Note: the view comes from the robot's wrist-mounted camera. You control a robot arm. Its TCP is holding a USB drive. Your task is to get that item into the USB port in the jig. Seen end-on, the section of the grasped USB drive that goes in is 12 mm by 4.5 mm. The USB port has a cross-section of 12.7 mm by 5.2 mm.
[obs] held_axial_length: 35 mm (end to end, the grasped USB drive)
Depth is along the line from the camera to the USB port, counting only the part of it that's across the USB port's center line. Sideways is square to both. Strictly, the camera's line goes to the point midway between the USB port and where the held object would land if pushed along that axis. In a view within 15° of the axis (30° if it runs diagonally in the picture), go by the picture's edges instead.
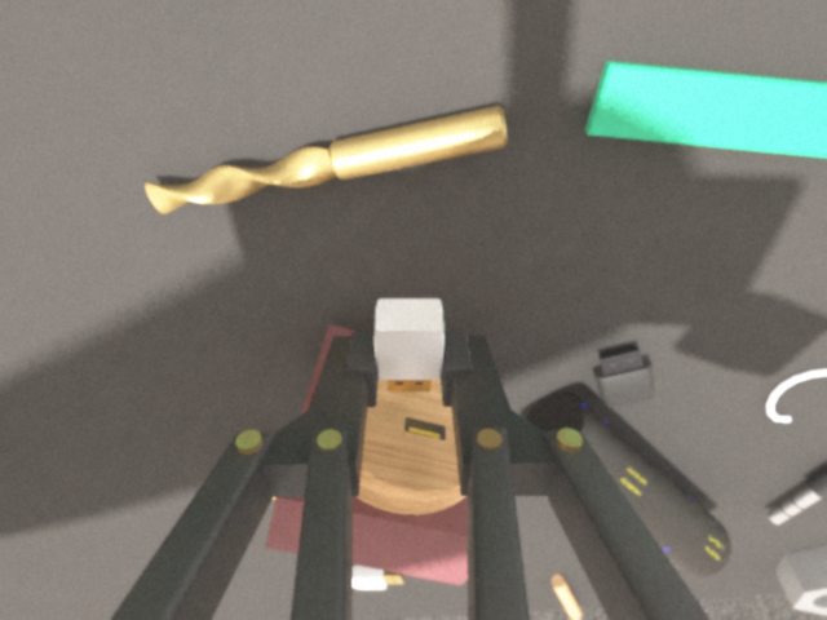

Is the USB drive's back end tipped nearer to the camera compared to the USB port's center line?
yes
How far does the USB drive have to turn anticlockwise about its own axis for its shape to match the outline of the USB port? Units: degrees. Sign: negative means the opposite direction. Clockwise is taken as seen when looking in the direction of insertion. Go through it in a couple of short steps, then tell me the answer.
Across its tip, its midline runs from (388, 385) to (430, 384)
Matched to the USB port, that would run from (388, 382) to (430, 386)
So it's rolled about 6° anticlockwise
=> -6
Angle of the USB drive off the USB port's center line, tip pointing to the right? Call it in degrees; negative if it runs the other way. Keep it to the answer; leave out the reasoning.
10
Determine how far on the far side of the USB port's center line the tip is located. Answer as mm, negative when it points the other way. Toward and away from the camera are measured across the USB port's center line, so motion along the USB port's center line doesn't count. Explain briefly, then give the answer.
Tip at (409, 384), USB port at (425, 428)
Gap along the axis ≈ 13.3 mm
Pushed straight in, it lands at (396, 412)
Its miss has a component of 0.9 px further from the camera
Scale that way ≈ 2.65 px/mm
Offset = 0.9 / 2.65 = 0.3 mm
=> 0.3
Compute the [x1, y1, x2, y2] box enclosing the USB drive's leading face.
[387, 377, 431, 392]
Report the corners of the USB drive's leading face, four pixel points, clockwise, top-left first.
(388, 377), (430, 377), (431, 392), (387, 392)
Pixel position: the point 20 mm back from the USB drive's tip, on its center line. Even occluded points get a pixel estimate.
(409, 348)
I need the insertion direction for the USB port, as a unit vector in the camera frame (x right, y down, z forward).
[-0.29, 0.73, 0.62]
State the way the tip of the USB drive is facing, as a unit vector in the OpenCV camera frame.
[-0.01, 0.58, 0.82]
